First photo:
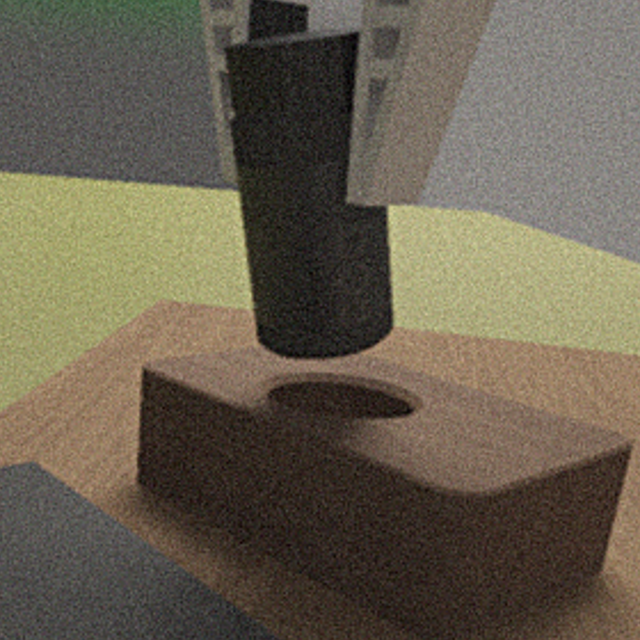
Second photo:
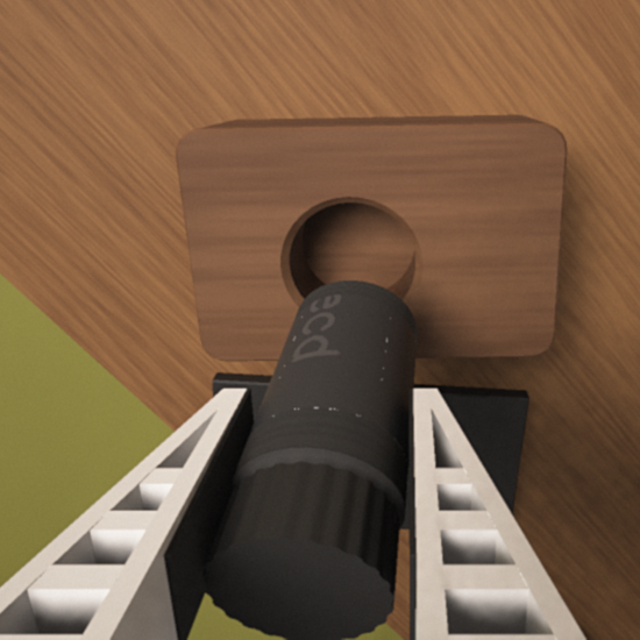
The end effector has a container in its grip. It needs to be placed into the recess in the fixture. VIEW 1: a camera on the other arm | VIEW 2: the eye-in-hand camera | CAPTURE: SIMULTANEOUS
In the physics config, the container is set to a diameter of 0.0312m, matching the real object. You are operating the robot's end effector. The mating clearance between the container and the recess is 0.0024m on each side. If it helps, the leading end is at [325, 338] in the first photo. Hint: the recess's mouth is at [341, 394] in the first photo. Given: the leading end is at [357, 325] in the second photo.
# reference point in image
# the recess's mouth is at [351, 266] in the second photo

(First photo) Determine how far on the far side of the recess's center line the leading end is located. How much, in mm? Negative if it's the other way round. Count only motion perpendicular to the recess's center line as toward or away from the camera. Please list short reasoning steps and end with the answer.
The first photo: leading end at [325, 338], recess at [341, 394]
The second photo: leading end at [357, 325], recess at [351, 266]
Let g be the gap along the axis, d the offset away from the first photo's camera, and s the offset to the right in the first photo
s ≈ -5.1 mm
In the first photo it looks 12.1 mm out along the axis: 0.96 g + 0.26 d = 12.1
In the second photo it looks 5.6 mm across the axis (right is positive): -0.86 d + 0.52 s = 5.6
Solving: g = 15.2 mm, d = -9.6 mm
=> -9.6
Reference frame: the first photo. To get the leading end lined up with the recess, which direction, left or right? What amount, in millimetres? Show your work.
Leading end at [325, 338], recess at [341, 394]
Gap along the axis ≈ 15.2 mm
Pushed straight in, it lands at [318, 402]
Its miss has a component of 21.6 px left
Scale that way ≈ 4.21 px/mm
Offset = 21.6 / 4.21 = 5.1 mm
=> Right, 5.1 mm
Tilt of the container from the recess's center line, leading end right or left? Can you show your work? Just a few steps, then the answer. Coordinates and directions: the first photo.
Leading end at [325, 338]
50 mm back along its center line: [304, 106]
If it were straight, that would be at [353, 104]
The difference has a component of 47.6 px left
At about 4.84 px/mm, that's 47.6 / 4.84 = 9.8 mm
Its rear end leans asin(9.8 / 50) = 11° that way, so its leading end points right
=> Right
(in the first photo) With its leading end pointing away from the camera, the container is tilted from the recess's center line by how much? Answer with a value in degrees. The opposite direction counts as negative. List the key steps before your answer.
If it were straight, the container would be seen about 78° from end-on
It's seen about 71° from end-on
Its rear end leans 78 - 71 = 7° closer to the camera, so its leading end points farther from the camera
=> +7
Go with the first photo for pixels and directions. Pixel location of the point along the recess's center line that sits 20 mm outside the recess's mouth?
[351, 312]
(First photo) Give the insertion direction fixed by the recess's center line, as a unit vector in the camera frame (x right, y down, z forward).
[-0.08, 0.93, 0.36]
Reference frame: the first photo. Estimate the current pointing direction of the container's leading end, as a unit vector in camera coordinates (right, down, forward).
[0.13, 0.88, 0.45]
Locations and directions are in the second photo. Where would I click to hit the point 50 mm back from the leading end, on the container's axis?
[316, 512]
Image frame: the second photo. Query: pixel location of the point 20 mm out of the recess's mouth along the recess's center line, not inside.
[343, 294]
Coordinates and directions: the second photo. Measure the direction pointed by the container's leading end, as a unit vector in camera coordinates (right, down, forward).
[0.06, -0.48, 0.88]
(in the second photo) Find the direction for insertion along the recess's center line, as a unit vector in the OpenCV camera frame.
[0.00, -0.27, 0.96]
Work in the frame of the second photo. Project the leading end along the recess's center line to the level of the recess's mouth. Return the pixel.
[362, 301]
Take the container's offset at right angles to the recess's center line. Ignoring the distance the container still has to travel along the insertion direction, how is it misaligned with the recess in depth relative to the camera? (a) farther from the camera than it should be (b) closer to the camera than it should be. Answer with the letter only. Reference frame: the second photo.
a
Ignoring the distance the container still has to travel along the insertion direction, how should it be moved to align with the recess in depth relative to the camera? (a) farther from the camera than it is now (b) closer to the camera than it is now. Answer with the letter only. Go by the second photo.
b
